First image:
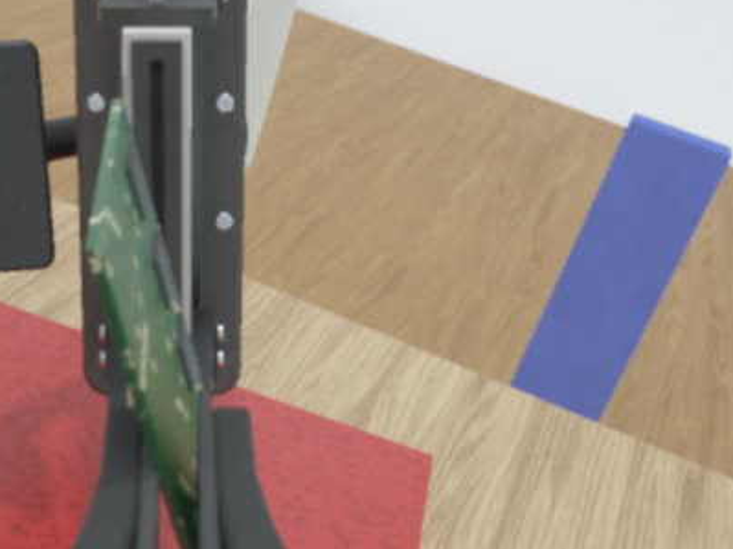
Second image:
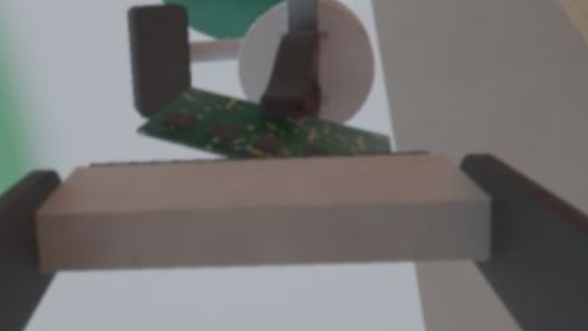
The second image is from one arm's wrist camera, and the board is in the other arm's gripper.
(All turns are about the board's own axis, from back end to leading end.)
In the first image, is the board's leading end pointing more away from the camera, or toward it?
Away
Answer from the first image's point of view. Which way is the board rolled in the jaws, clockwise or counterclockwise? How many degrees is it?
Counterclockwise, 14.6°
